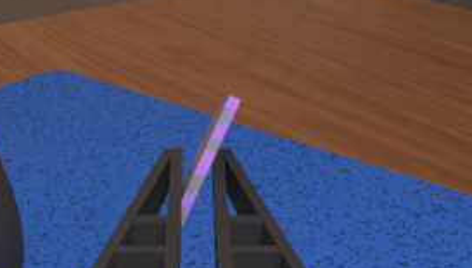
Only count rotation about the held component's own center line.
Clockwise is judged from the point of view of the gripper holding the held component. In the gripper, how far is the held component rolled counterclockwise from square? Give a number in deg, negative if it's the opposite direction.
-25
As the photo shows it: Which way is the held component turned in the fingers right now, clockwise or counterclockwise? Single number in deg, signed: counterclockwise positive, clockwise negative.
-25
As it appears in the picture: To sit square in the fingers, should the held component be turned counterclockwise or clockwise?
counterclockwise
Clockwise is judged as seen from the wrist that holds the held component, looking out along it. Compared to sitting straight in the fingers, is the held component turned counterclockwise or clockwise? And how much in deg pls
25 degrees clockwise
